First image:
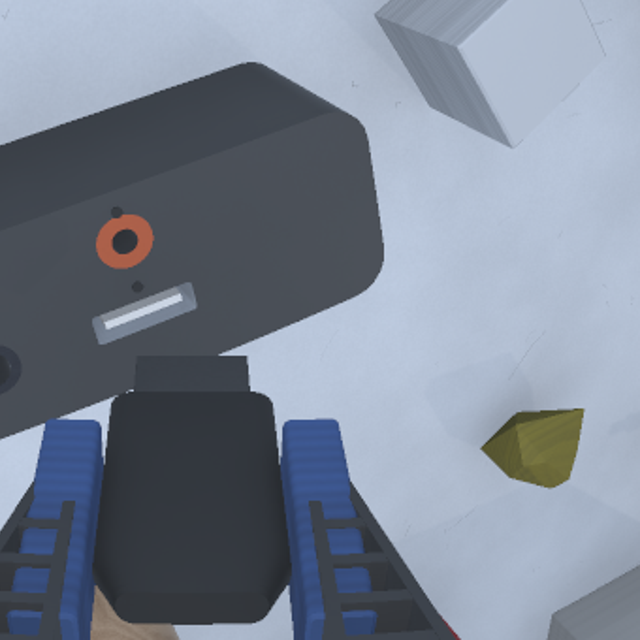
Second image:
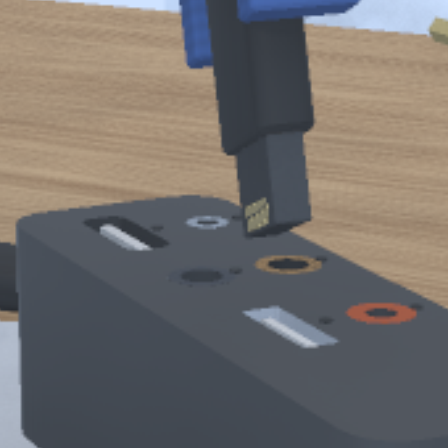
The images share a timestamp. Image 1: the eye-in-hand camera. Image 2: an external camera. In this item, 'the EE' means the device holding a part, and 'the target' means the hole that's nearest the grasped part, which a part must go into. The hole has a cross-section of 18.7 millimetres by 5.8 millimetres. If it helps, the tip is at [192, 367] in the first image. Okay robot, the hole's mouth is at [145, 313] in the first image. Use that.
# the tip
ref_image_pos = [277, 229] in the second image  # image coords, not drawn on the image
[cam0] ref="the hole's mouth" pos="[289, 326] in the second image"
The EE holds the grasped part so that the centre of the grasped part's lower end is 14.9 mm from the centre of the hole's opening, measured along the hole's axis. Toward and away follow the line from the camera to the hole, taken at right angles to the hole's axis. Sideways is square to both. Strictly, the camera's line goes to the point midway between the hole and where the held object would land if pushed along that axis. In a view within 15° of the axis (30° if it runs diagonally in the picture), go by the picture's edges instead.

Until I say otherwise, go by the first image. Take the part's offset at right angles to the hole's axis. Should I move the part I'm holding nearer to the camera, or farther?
I should move it nearer.
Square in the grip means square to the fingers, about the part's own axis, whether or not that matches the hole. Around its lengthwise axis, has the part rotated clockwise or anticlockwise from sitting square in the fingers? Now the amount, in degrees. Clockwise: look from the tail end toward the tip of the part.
0 deg
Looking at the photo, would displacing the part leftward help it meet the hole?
Yes
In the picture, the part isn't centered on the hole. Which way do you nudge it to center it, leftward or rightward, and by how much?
Leftward, 1 mm
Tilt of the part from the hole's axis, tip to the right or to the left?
Right
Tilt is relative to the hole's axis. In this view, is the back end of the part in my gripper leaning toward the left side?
Yes
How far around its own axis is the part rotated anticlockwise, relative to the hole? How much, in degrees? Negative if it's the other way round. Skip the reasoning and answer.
-12
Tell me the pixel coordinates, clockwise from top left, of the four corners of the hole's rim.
[90, 318], [190, 280], [197, 307], [99, 345]
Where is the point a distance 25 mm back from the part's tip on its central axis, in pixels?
[192, 465]
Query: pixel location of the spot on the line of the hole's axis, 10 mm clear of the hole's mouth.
[164, 341]
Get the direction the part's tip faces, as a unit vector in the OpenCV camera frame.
[0.00, -0.33, 0.94]
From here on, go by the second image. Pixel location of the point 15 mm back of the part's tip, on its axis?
[265, 119]
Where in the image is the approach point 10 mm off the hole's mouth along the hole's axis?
[291, 257]
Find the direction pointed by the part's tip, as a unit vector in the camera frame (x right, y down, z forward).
[0.12, 0.99, 0.08]
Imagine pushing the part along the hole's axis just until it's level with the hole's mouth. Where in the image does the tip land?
[274, 334]
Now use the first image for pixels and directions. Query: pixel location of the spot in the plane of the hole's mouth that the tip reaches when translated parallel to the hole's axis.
[162, 325]
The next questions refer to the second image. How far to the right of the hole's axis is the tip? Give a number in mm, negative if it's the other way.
-2
